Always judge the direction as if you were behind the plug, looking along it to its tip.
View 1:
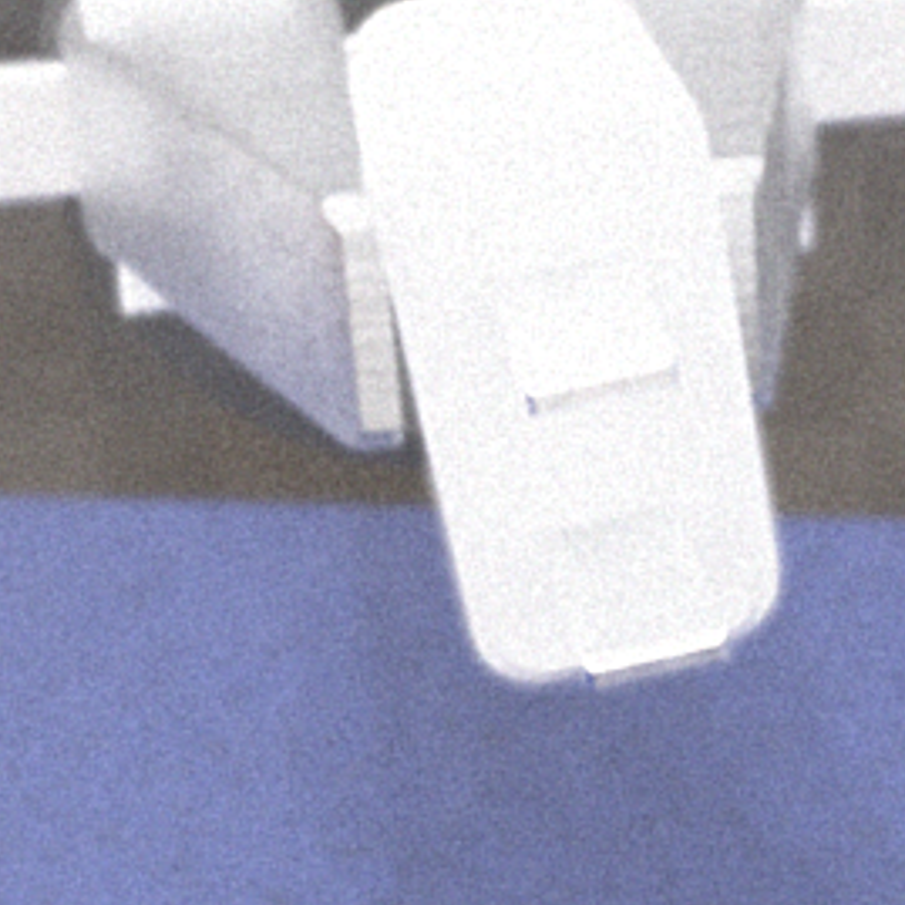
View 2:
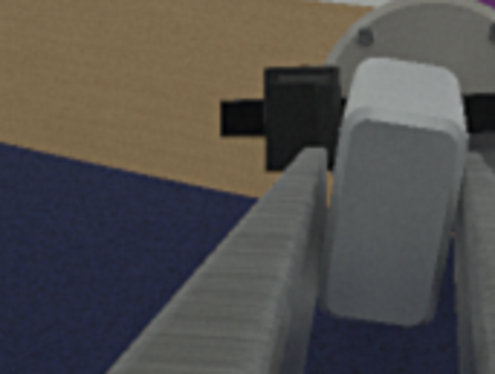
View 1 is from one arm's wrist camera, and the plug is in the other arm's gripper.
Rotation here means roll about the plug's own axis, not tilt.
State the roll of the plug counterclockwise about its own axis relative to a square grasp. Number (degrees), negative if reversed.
-8

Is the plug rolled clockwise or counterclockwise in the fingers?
Clockwise
